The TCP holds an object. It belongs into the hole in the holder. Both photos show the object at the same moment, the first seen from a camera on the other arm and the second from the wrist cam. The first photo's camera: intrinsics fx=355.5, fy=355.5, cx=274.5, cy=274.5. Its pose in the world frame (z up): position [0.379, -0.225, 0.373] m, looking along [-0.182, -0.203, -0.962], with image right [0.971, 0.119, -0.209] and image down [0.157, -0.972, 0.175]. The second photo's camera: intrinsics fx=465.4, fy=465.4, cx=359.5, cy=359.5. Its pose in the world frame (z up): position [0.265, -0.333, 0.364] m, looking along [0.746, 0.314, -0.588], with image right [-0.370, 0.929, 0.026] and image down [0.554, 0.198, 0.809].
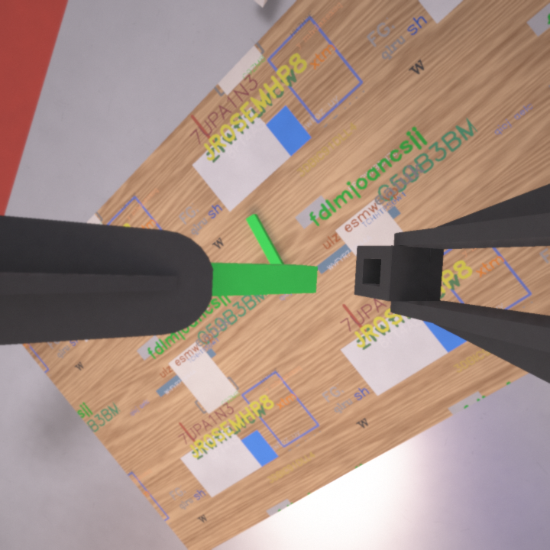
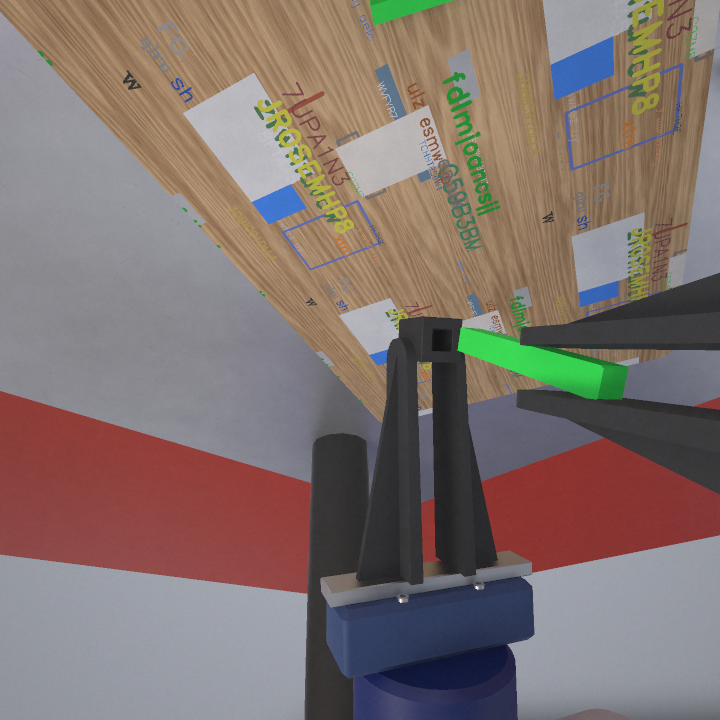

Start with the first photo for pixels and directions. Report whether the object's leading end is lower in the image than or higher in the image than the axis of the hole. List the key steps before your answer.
Tip at (309, 278), hole at (371, 271)
Gap along the axis ≈ 24.5 mm
Pushed straight in, it lands at (370, 279)
Its miss has a component of 8.0 px toward the bottom of the picture
Scale that way ≈ 2.89 px/mm
Offset = 8.0 / 2.89 = 2.8 mm
Answer: Lower

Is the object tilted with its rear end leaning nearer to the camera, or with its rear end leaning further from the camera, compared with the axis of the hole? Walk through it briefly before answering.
If it were straight, the object would be seen about 60° from end-on
It's seen about 50° from end-on
Its rear end leans 60 - 50 = 10° nearer to the camera, so its tip points further from the camera
Answer: Nearer

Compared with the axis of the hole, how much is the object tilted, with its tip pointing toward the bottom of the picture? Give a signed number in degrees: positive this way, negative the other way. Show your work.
Tip at (309, 278)
30 mm back along its center line: (224, 278)
If it were straight, that would be at (217, 276)
The difference has a component of 1.8 px toward the bottom of the picture
At about 3.63 px/mm, that's 1.8 / 3.63 = 0.5 mm
Its rear end leans asin(0.5 / 30) = 1° that way, so its tip points toward the top of the picture
Answer: -1

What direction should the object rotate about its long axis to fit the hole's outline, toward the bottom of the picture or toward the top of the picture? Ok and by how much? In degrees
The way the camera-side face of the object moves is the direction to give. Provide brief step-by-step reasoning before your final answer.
Across its tip, its midline runs from (308, 289) to (310, 267)
Matched to the hole, that would run from (309, 289) to (310, 267)
So it's rolled about 1° toward the bottom of the picture
Answer: Up, 1°

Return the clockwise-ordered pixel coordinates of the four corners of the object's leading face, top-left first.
(303, 266), (317, 268), (316, 290), (301, 288)

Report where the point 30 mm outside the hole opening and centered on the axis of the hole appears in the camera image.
(294, 269)

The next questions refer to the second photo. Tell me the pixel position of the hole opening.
(442, 340)

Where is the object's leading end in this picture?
(468, 339)

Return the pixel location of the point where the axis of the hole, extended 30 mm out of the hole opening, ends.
(484, 339)

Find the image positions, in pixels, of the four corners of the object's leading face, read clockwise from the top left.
(461, 328), (479, 330), (476, 349), (458, 348)

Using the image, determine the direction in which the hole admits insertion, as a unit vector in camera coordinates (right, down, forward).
[-0.31, -0.03, 0.95]

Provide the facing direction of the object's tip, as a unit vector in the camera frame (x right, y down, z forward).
[-0.30, -0.20, 0.93]

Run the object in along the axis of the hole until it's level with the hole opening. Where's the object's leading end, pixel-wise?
(436, 340)
